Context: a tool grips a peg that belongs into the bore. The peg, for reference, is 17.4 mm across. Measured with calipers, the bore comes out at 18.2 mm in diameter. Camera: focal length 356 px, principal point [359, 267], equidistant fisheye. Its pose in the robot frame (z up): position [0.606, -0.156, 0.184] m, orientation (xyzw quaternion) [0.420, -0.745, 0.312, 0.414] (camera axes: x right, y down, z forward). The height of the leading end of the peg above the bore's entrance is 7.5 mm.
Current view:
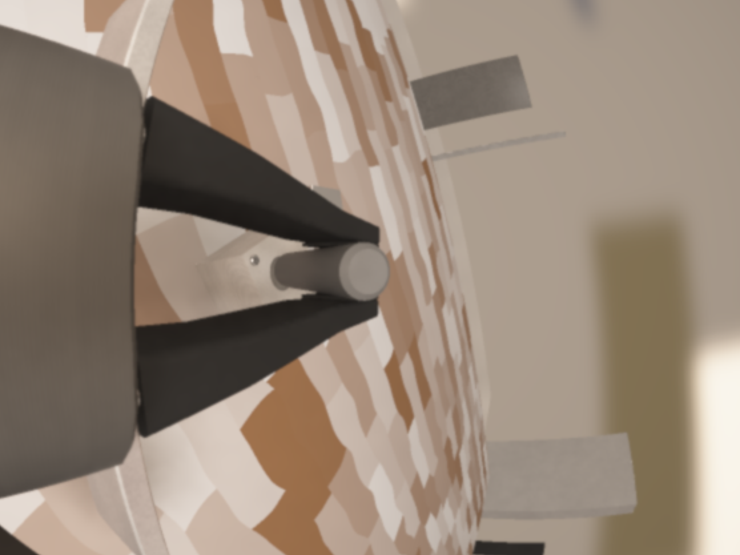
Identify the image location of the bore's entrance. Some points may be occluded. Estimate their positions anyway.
[281, 273]
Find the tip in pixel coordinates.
[289, 270]
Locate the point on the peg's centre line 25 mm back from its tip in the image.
[305, 270]
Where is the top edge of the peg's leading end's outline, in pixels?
[287, 256]
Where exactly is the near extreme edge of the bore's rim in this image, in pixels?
[270, 275]
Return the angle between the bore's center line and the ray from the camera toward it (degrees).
50
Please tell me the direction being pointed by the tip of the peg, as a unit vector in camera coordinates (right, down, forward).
[-0.47, 0.00, 0.88]
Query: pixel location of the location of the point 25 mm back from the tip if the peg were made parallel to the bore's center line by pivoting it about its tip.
[331, 263]
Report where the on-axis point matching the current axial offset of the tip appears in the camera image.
[292, 271]
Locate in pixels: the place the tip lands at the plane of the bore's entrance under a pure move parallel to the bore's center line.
[278, 271]
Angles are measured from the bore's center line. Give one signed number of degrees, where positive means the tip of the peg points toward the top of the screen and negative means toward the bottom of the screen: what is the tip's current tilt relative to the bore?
3
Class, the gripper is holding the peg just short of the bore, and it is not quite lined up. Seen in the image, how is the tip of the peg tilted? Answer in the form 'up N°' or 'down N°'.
up 3°
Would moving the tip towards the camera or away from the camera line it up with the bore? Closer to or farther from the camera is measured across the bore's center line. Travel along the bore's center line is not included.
away
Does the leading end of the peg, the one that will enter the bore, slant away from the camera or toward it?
away
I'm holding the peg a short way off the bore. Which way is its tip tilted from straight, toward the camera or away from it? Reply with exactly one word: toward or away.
away
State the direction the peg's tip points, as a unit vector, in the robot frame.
[-0.17, -0.55, -0.82]
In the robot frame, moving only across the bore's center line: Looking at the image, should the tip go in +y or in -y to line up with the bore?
-y
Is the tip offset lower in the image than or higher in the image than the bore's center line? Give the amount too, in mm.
1 mm higher
